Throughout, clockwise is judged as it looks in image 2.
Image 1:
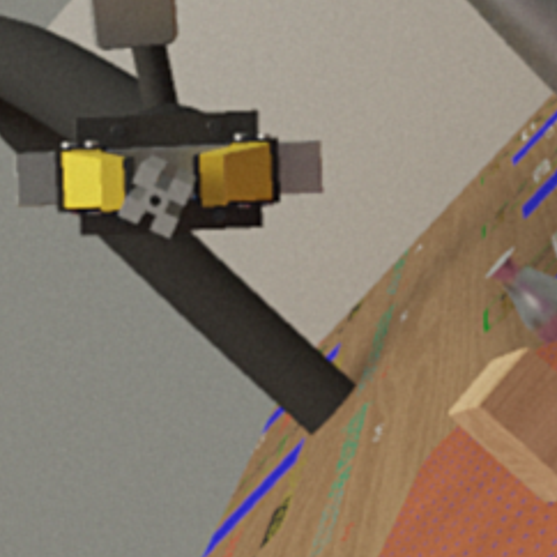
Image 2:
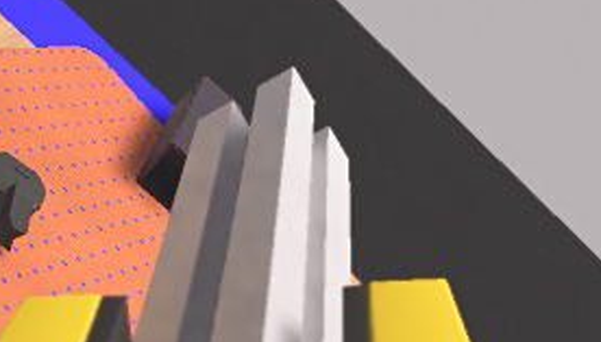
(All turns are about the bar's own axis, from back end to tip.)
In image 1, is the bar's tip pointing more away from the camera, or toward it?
toward
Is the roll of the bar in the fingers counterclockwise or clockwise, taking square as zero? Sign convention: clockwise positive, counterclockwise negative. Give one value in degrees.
-27
